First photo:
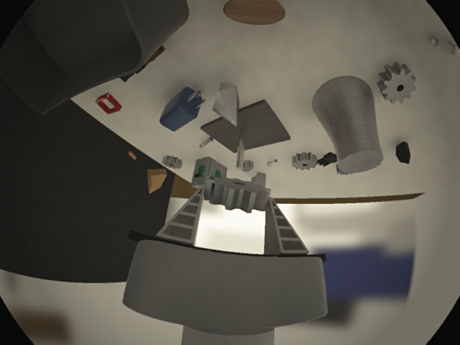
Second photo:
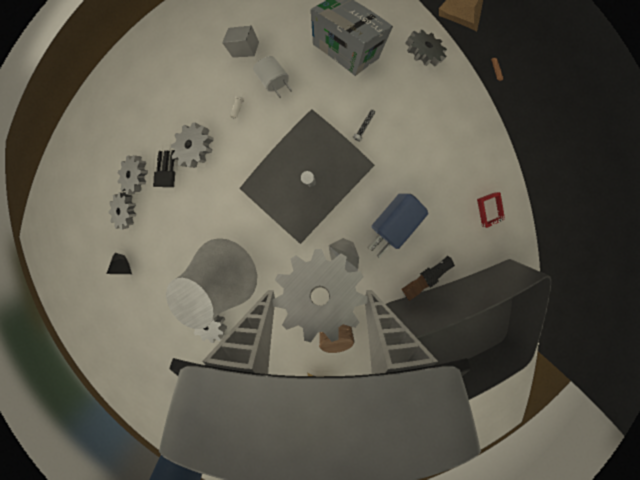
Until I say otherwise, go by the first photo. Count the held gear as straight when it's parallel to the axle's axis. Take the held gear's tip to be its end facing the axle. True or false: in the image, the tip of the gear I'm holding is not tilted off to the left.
True

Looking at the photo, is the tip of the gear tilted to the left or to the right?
To the right.

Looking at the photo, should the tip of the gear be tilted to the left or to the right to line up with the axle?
To the left.

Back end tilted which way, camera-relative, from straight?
Away from the camera.

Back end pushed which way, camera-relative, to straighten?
Toward the camera.

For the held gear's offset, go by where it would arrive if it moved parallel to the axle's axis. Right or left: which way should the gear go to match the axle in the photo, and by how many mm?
Left, 2 mm

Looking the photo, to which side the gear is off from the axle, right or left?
Right

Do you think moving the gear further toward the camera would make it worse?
Yes
